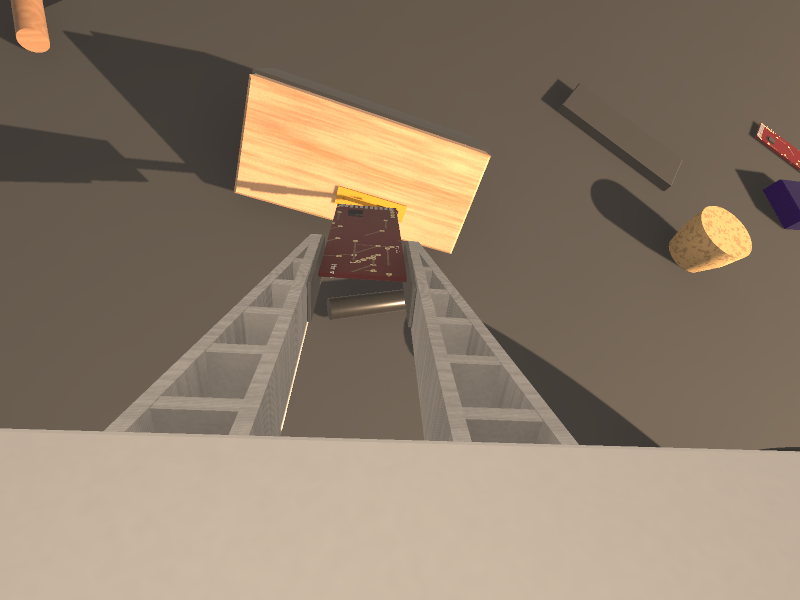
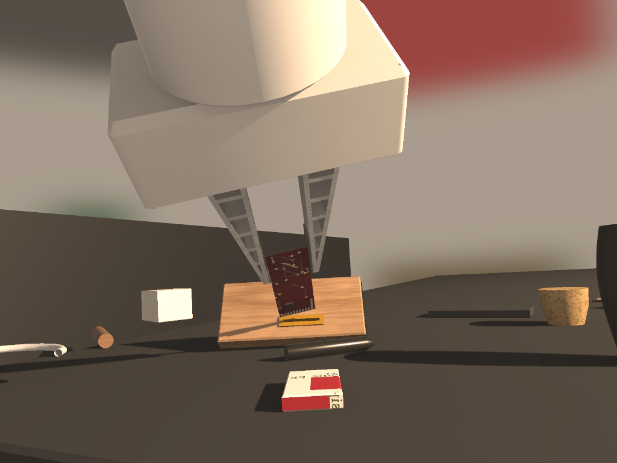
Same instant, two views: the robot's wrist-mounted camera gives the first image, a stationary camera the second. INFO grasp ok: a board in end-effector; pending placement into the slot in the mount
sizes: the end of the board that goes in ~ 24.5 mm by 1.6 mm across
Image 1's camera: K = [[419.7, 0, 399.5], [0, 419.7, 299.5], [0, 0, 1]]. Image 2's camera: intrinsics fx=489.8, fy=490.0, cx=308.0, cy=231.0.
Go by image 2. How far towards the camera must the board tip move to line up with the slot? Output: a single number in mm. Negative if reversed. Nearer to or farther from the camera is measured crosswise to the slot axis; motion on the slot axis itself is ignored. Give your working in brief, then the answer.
Image 2: tip at (297, 312), slot at (301, 320)
Image 1: tip at (367, 207), slot at (370, 205)
Let g be the gap along the axis, d the offset away from image 2's camera, and s the offset to the right in image 2
s ≈ -1.7 mm
In image 2 it looks 5.5 mm out along the axis: 0.49 g + 0.87 d = 5.5
In image 1 it looks 1.1 mm out along the axis: 0.29 g - 0.95 d + 0.09 s = 1.1
Solving: g = 8.8 mm, d = 1.4 mm
Final answer: 1.4

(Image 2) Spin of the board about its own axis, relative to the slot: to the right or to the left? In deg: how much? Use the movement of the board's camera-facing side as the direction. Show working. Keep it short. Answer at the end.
Across its tip, its midline runs from (279, 316) to (315, 307)
Matched to the slot, that would run from (279, 313) to (315, 311)
So it's rolled about 12° to the right
Final answer: 12° right

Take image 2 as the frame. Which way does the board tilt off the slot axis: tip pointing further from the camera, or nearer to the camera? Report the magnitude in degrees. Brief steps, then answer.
If it were straight, the board would be seen about 30° from end-on
It's seen about 31° from end-on
Its rear end leans 31 - 30 = 1° further from the camera, so its tip points nearer to the camera
Final answer: 1° nearer

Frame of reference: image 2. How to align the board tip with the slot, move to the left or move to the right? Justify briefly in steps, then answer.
Tip at (297, 312), slot at (301, 320)
Gap along the axis ≈ 8.8 mm
Pushed straight in, it lands at (298, 318)
Its miss has a component of 2.5 px to the left
Scale that way ≈ 1.46 px/mm
Offset = 2.5 / 1.46 = 1.7 mm
Final answer: right
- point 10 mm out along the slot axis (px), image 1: (370, 212)
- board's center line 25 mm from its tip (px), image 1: (365, 227)
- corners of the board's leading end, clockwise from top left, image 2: (279, 315), (314, 306), (315, 308), (279, 317)
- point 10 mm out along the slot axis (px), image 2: (300, 312)
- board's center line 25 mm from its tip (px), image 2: (293, 292)
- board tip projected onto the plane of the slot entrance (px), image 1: (367, 201)
